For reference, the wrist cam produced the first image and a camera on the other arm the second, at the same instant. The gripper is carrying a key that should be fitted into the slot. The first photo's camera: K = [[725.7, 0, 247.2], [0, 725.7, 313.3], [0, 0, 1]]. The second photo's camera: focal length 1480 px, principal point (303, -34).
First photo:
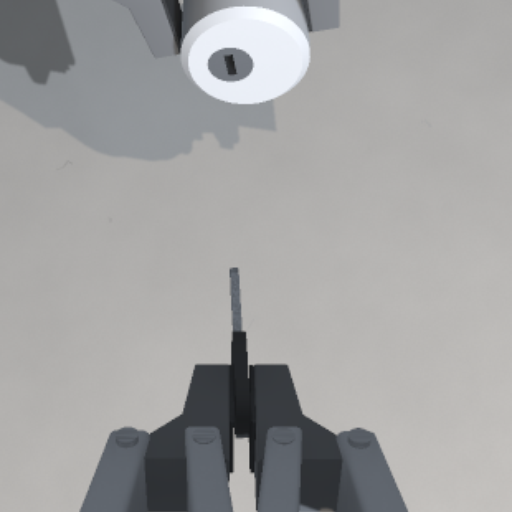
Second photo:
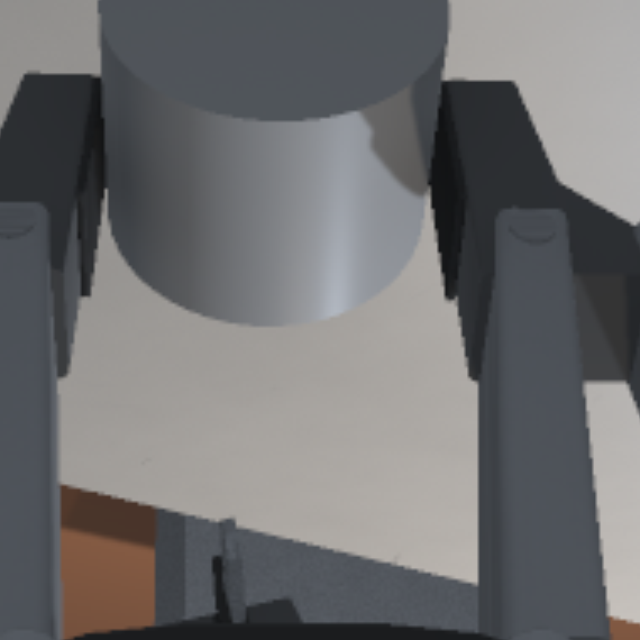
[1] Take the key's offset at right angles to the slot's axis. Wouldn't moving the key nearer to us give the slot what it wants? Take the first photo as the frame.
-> Yes
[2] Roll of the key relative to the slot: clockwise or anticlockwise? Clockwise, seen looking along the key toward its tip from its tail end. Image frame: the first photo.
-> clockwise
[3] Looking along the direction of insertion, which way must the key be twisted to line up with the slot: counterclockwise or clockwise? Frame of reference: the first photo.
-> counterclockwise
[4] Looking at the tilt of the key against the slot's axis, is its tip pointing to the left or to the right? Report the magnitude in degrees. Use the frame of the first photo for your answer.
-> left, 2.9°
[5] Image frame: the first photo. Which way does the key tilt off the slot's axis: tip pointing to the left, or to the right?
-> left
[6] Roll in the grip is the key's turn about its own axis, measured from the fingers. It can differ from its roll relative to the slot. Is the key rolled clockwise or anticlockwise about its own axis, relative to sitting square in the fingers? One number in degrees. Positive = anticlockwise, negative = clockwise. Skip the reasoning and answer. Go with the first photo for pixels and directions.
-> 0.0
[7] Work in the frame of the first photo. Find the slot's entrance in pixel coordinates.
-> (230, 65)
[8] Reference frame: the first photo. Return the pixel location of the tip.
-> (233, 270)
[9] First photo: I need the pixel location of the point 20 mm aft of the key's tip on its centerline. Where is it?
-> (237, 340)
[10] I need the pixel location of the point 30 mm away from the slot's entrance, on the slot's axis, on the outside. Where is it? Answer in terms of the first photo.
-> (229, 147)
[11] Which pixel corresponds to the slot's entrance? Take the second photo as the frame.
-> (230, 218)
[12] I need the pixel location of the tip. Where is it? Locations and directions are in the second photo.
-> (228, 525)
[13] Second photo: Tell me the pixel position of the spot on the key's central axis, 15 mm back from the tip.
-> (232, 581)
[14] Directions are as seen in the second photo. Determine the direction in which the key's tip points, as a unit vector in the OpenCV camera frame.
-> [-0.01, -0.81, -0.59]
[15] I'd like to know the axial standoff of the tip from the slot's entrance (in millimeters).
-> 68.0 mm
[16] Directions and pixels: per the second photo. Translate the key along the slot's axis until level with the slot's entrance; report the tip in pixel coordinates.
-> (237, 208)
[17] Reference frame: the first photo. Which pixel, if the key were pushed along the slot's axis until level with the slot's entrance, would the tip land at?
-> (234, 68)
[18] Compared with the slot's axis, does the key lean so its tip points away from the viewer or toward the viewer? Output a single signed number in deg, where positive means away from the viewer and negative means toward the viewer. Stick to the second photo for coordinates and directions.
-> 1.0
